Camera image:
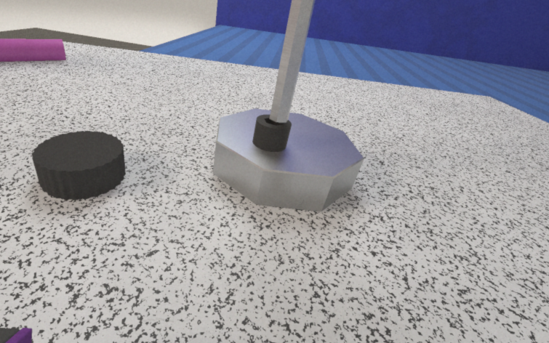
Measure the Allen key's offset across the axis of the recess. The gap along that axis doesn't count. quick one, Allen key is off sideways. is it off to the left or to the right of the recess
to the right
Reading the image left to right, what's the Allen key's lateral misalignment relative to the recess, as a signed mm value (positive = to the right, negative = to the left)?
+2 mm
